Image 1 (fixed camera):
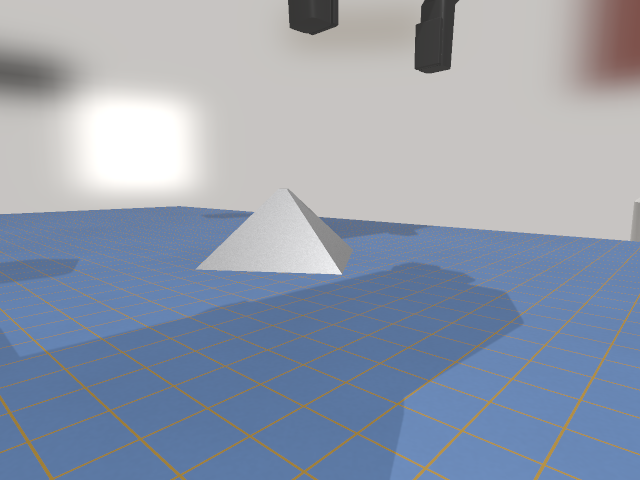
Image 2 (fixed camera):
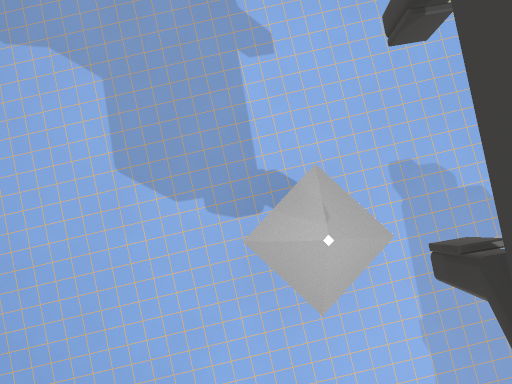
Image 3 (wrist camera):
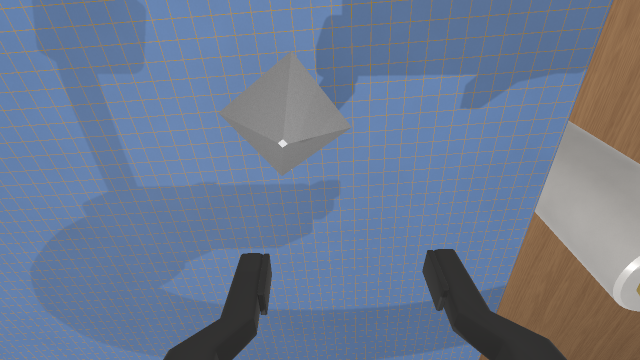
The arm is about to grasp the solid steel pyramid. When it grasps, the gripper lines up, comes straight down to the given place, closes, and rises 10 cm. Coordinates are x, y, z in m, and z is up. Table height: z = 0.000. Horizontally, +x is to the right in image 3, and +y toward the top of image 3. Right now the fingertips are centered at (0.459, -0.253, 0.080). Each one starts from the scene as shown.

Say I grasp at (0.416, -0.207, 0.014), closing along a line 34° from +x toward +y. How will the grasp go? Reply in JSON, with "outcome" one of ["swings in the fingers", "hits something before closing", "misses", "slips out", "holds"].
{"outcome": "misses"}

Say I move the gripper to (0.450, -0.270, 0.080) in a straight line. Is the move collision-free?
Yes

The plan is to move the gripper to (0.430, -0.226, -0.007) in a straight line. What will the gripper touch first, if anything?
The solid steel pyramid

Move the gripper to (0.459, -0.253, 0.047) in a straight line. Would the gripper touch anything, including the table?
No

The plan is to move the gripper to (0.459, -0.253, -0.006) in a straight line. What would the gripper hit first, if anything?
The solid steel pyramid

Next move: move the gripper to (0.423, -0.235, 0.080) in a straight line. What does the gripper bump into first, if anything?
Nothing
